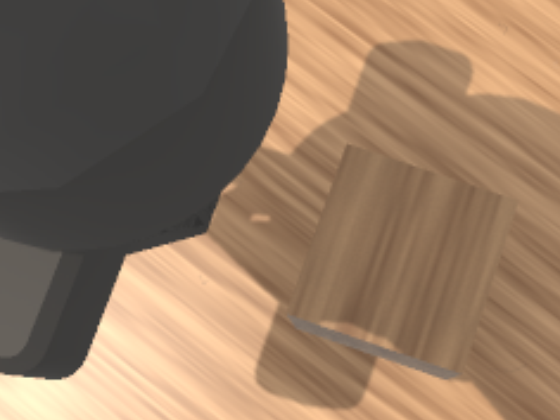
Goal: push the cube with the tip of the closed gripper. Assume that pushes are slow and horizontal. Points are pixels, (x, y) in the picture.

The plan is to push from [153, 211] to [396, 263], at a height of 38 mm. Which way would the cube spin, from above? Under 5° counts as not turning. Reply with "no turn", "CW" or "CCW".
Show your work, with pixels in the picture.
In the picture, it goes mostly right.
The center of mass is at [399, 269]. Projected to the push's height, it's at [401, 263].
The push's line passes through the center of mass.
Pushing right, through the center of mass, slides it with almost no turn.
Answer: no turn
